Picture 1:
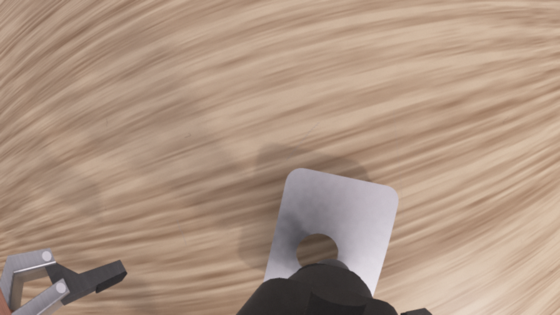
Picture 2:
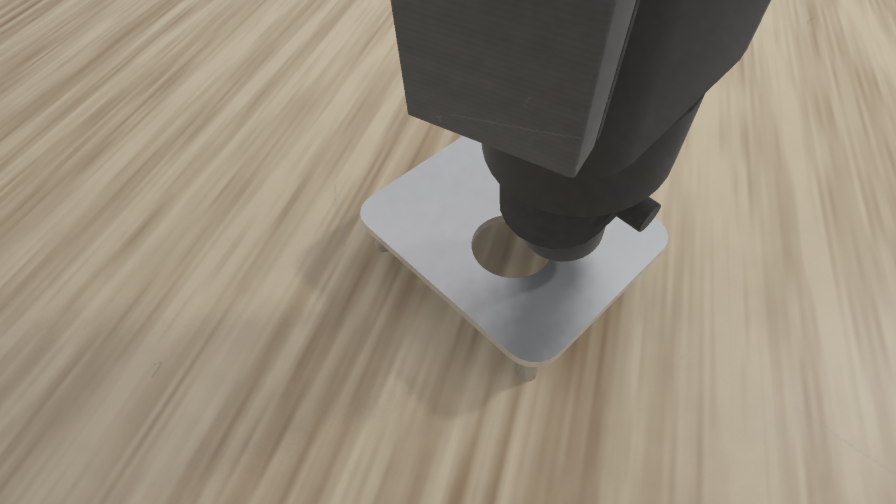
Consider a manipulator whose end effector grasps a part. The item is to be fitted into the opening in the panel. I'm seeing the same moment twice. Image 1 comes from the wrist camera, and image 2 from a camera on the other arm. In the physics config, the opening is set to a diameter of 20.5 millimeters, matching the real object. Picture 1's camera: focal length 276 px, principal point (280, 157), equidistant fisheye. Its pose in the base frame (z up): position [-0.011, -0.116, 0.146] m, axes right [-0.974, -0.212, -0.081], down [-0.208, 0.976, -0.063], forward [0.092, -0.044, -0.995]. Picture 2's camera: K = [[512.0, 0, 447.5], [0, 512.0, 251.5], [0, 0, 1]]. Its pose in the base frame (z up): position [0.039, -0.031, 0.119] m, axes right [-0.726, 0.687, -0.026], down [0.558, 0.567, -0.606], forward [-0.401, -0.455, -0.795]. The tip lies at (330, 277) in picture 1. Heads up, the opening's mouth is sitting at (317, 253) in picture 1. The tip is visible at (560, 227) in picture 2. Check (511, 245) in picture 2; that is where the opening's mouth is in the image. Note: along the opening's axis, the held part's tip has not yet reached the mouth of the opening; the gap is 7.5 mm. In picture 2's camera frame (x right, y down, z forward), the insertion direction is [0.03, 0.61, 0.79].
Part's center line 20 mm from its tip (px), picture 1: (326, 296)
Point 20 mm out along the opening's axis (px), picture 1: (319, 267)
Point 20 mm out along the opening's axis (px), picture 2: (517, 190)
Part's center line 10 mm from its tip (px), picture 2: (564, 203)
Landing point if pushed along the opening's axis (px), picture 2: (556, 246)
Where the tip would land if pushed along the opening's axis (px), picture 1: (328, 272)

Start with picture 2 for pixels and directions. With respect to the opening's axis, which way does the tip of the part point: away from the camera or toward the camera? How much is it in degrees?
9 degrees away

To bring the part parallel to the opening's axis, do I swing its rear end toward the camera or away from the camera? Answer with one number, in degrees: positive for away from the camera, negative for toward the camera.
9

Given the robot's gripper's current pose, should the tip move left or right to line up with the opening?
Left

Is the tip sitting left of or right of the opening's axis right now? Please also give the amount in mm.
11.2 mm right

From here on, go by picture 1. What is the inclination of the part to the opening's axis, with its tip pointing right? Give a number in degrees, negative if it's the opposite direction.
9

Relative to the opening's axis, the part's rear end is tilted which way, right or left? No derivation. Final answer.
Left
